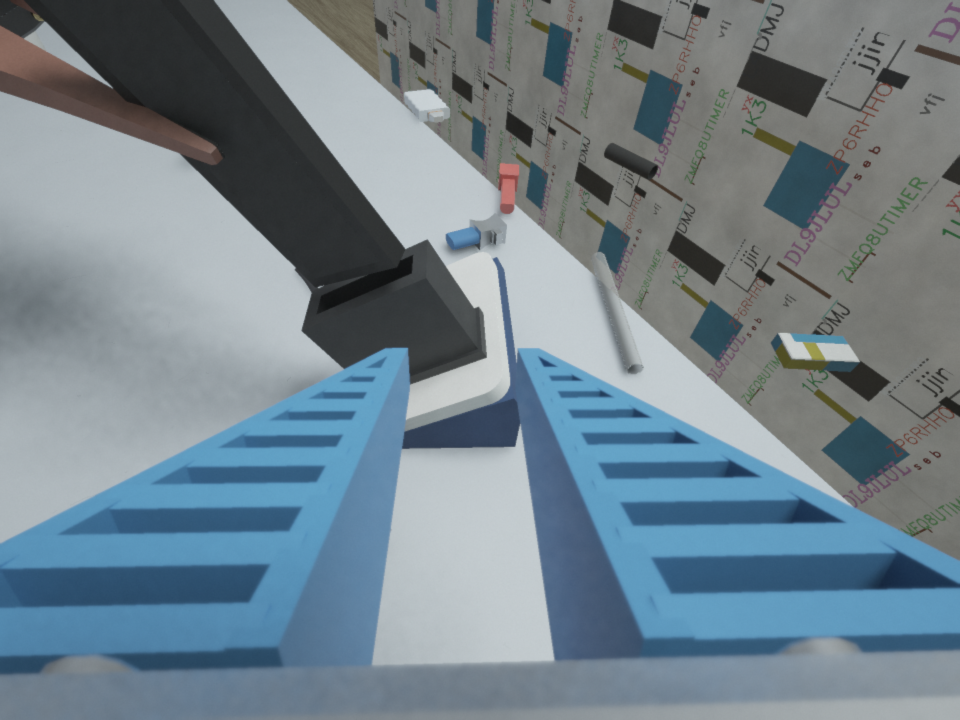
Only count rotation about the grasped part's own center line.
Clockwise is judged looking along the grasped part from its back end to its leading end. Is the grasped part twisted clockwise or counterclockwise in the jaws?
Counterclockwise
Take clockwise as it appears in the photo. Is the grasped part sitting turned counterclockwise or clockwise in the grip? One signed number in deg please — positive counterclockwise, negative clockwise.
18
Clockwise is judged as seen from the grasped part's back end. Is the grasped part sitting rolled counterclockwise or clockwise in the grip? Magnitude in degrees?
18 degrees counterclockwise
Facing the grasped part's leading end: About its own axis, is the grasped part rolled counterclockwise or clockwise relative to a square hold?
Clockwise
